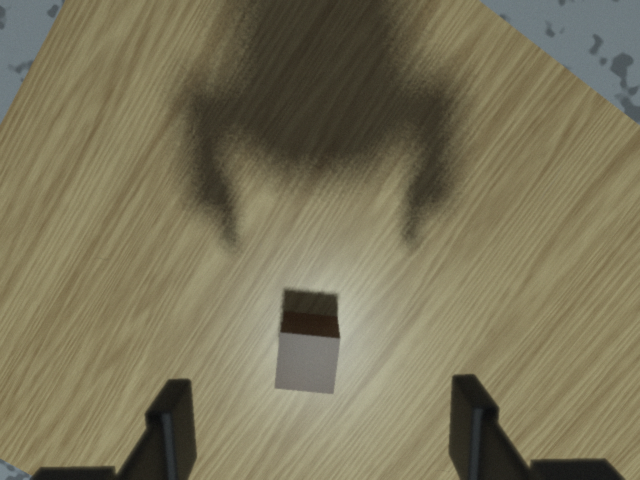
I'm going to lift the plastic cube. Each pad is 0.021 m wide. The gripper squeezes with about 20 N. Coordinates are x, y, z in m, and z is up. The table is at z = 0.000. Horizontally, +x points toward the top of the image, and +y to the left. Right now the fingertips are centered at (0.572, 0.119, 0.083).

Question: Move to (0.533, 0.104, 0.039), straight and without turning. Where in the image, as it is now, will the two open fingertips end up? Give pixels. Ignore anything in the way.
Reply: (272, 440) and (447, 437)

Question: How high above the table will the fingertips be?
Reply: 0.039 m

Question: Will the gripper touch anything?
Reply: No
